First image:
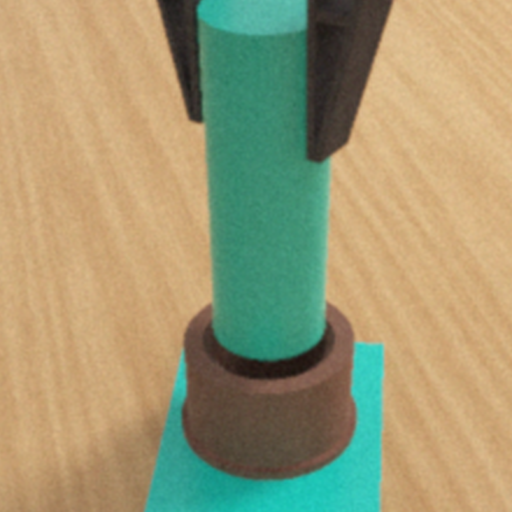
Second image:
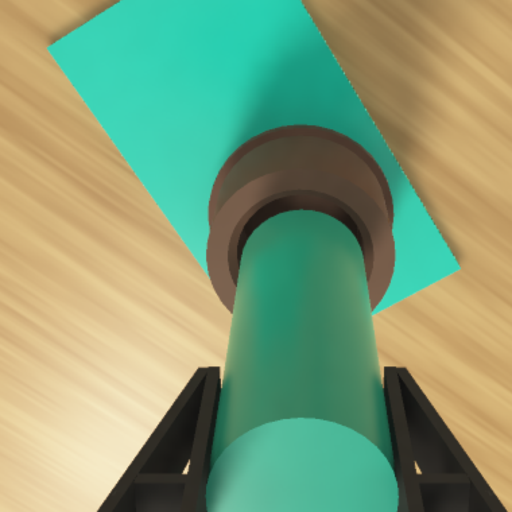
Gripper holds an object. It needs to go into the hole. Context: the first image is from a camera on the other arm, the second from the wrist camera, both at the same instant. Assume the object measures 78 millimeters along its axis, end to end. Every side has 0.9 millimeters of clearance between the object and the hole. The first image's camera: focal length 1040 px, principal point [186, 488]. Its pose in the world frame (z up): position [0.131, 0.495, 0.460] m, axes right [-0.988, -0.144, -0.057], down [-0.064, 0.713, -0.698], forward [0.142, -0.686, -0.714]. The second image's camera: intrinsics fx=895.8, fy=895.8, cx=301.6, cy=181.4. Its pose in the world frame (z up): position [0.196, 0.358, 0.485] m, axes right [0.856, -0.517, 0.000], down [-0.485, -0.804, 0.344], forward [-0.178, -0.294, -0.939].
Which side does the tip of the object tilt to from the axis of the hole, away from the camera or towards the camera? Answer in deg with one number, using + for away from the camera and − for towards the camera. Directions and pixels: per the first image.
0
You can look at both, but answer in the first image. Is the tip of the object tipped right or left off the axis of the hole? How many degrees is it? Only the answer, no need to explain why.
0°
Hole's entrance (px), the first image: [268, 337]
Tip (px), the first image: [268, 324]
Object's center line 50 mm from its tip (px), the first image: [268, 138]
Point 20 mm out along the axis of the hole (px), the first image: [268, 271]
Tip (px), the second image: [302, 267]
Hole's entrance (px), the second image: [300, 258]
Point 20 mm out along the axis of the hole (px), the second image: [300, 298]
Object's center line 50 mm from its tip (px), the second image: [302, 390]
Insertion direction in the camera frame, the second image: [0.00, -0.34, 0.94]
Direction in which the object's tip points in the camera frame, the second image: [0.00, -0.34, 0.94]
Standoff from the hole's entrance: 3.6 mm
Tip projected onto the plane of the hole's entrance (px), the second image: [302, 260]
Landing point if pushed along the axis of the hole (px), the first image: [268, 336]
